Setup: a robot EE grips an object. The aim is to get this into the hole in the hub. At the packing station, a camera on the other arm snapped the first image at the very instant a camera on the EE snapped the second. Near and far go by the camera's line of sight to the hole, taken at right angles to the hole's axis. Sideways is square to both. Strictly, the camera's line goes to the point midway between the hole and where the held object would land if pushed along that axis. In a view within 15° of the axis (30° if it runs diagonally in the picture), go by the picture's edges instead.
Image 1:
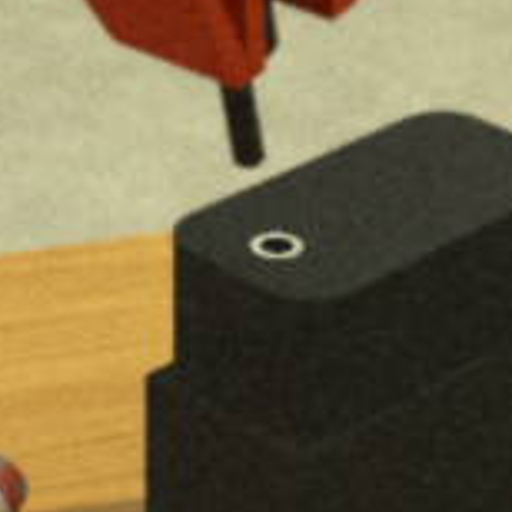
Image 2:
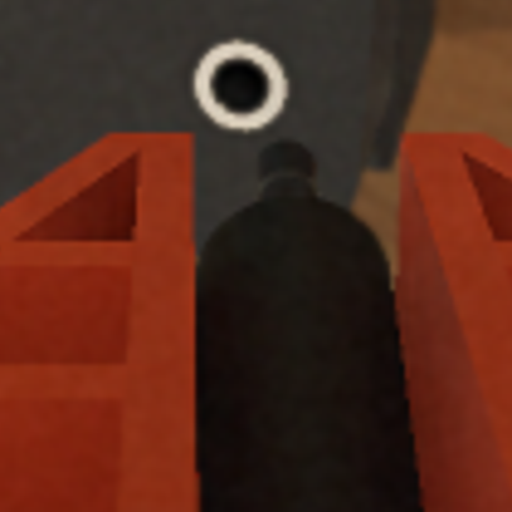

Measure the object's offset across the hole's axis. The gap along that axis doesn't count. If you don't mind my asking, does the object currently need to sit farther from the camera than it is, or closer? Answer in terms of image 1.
farther

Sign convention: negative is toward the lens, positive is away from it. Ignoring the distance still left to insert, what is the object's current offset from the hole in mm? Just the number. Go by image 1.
-3.6

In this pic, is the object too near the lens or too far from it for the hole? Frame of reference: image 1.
Too near

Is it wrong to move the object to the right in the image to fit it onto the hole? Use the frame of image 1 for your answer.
No

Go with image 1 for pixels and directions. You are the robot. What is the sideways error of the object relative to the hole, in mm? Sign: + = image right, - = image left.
-3.1 mm

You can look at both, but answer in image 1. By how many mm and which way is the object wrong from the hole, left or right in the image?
3.1 mm left

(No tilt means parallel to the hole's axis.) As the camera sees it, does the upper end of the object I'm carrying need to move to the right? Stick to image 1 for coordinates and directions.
Yes

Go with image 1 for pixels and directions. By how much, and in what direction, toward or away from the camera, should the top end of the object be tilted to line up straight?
5.6° away from the camera
